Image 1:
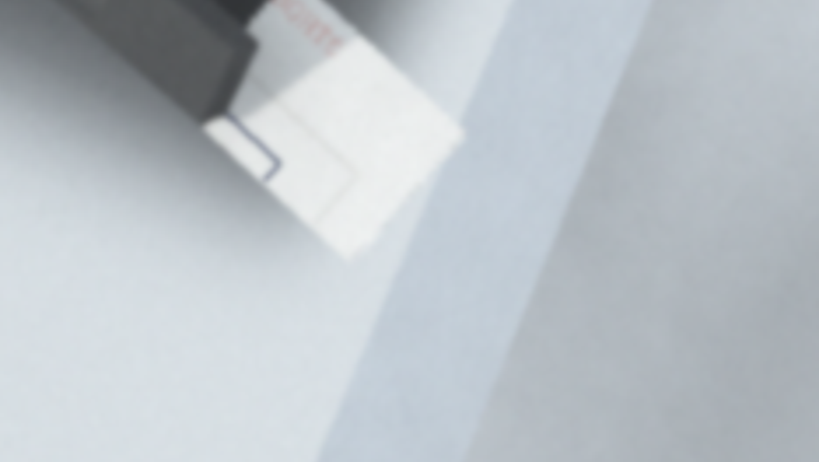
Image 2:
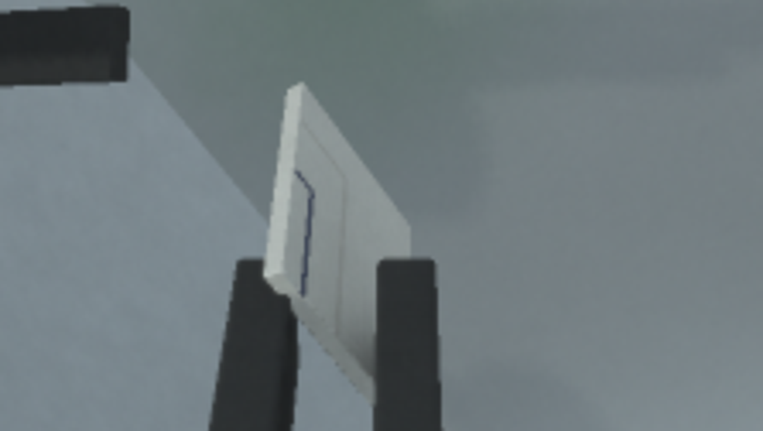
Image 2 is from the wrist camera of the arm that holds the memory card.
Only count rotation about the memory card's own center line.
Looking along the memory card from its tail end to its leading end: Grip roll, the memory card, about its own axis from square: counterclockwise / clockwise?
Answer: counterclockwise
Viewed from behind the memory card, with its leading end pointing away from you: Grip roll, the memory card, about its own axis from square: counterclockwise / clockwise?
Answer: counterclockwise
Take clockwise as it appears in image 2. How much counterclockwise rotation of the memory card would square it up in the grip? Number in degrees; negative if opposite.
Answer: -31
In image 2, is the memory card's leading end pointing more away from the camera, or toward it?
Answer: away
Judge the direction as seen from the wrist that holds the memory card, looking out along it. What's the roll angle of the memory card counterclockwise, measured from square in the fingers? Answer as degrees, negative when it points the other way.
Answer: 31
